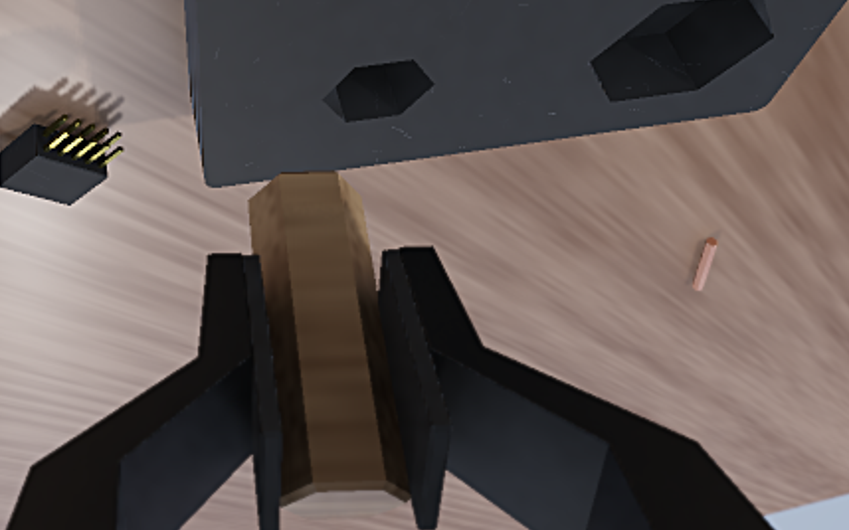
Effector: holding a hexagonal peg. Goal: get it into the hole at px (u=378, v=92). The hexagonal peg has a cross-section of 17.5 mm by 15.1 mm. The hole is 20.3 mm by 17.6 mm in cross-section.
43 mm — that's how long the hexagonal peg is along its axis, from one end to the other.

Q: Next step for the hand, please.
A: Tilt the hexagonal peg's tail end 5 degrees right and 3 degrees away from the camera, pivoting on its tip. Shift the hexagonal peg 0.0162 m right and 0.0118 m away from the camera. Then guide it straight in.
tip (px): (303, 193)
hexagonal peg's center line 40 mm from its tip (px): (340, 477)
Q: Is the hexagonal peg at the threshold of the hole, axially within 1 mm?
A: no
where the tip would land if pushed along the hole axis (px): (276, 81)
